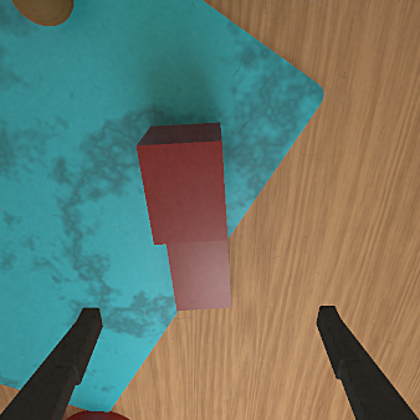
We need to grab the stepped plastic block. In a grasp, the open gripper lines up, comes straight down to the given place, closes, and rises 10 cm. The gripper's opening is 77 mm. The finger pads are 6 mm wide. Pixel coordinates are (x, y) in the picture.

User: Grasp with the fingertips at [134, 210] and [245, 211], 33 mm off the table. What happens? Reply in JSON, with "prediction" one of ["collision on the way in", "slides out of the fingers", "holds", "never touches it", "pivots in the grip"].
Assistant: {"prediction": "holds"}
